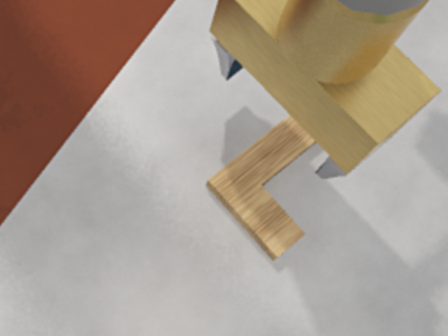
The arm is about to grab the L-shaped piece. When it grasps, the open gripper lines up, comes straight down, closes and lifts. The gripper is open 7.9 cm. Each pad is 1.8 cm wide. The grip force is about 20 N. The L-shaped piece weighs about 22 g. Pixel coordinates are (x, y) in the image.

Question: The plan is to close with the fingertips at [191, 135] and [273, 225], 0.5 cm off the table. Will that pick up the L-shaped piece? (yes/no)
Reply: no
